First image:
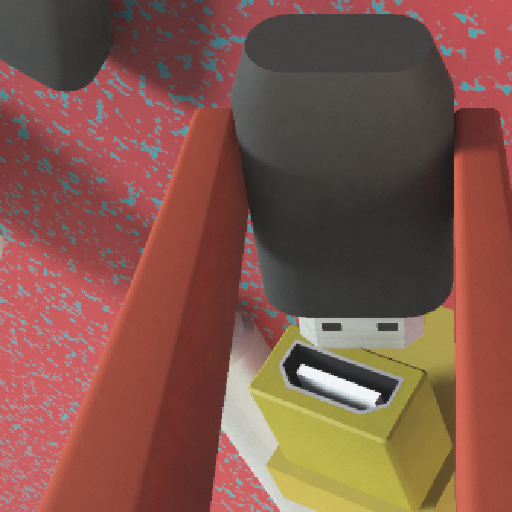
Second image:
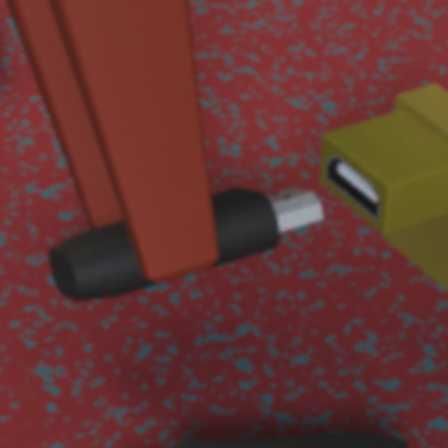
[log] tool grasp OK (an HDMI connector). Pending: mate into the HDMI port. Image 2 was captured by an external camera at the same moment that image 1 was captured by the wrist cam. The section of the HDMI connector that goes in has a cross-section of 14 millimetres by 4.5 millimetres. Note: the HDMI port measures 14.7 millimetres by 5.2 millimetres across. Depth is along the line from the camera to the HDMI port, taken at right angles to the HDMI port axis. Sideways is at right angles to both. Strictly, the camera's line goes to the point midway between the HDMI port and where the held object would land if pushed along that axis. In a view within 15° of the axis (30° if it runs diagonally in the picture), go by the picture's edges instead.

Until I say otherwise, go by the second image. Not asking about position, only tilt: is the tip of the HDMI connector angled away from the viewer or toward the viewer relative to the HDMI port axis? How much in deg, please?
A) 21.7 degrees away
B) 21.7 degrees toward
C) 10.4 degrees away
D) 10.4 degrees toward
D

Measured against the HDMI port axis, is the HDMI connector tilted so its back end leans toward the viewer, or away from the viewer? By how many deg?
Away, 10.4 degrees

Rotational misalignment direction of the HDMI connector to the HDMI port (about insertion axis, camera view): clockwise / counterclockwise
counterclockwise

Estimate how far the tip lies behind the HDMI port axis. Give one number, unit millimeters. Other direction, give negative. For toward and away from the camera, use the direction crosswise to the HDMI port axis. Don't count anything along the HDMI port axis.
+4.9

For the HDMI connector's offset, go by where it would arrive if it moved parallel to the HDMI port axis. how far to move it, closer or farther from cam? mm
closer, 4.9 mm
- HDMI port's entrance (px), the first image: (336, 379)
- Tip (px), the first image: (362, 332)
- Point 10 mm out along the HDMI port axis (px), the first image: (314, 331)
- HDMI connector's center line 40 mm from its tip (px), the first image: (341, 73)
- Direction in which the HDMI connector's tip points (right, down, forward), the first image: [0.00, 0.71, 0.71]
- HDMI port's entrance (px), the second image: (352, 184)
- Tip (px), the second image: (306, 202)
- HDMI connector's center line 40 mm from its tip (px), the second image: (84, 268)
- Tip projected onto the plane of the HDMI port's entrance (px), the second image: (339, 191)
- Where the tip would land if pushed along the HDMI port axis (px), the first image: (375, 365)

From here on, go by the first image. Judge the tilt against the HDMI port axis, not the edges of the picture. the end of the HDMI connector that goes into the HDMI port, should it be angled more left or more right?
right

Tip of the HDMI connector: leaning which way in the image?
Left
